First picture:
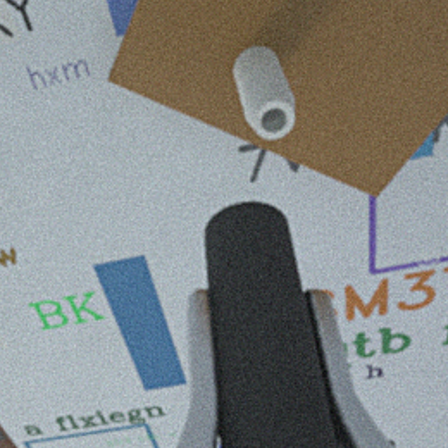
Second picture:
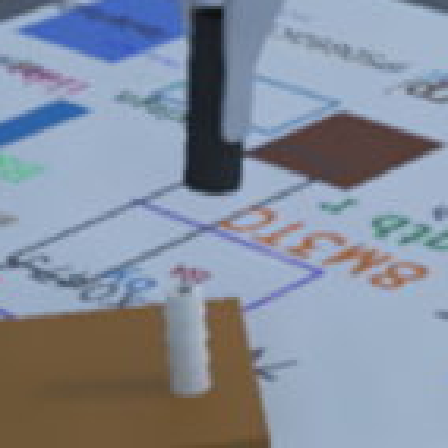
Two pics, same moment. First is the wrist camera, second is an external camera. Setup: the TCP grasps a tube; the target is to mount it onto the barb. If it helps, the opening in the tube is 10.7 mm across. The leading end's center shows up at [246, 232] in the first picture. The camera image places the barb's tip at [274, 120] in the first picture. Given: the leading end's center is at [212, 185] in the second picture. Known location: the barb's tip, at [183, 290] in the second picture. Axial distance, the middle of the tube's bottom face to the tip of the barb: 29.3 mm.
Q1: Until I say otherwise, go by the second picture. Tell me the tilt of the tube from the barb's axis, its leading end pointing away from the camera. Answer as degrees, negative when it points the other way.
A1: -3.5
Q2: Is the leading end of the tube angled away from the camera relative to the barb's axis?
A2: no
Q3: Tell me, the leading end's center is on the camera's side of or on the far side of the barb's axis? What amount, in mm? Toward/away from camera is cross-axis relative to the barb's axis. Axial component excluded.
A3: 5.0 mm to the camera's side
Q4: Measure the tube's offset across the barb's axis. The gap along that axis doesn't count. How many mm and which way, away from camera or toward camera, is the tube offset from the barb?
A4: 5.0 mm toward the camera.
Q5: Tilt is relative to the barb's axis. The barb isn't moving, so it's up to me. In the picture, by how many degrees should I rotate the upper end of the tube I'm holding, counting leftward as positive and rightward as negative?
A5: 7.2°
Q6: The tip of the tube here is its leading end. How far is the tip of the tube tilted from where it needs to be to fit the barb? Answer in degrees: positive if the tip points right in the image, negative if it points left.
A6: -7.2°
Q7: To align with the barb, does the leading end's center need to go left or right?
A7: left
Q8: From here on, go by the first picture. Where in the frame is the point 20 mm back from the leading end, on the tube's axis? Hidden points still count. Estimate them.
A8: [260, 329]
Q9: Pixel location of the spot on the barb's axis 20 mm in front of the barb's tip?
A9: [292, 173]
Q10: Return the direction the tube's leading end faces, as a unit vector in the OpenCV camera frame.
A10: [0.00, -0.77, 0.64]
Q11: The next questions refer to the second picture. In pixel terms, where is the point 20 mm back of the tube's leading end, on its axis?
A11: [217, 105]
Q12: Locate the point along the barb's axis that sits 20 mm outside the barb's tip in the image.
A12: [177, 215]
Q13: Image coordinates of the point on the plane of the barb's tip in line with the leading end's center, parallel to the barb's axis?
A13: [219, 296]
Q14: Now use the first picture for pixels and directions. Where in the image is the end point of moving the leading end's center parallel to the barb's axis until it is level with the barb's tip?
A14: [228, 146]
